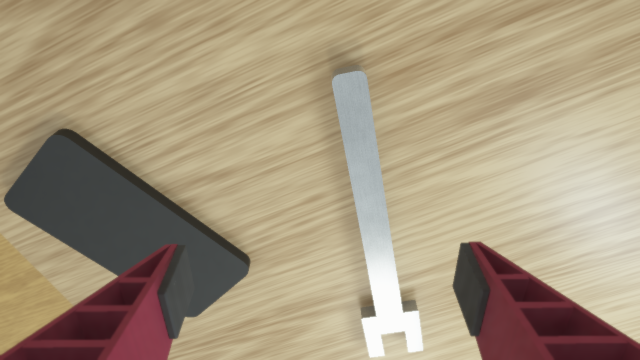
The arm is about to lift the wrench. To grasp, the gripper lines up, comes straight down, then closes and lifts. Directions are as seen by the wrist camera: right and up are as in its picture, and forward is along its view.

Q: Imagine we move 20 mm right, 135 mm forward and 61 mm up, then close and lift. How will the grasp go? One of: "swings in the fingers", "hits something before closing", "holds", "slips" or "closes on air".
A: swings in the fingers
